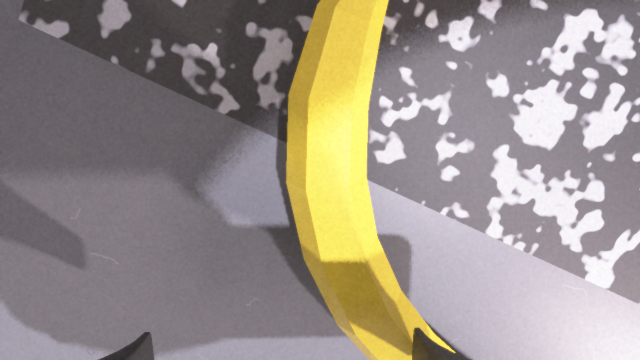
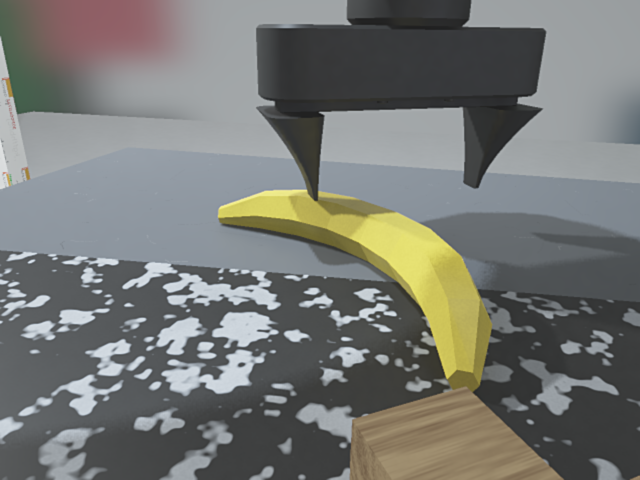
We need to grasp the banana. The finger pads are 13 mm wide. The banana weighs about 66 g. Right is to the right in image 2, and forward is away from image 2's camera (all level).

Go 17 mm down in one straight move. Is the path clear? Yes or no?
No
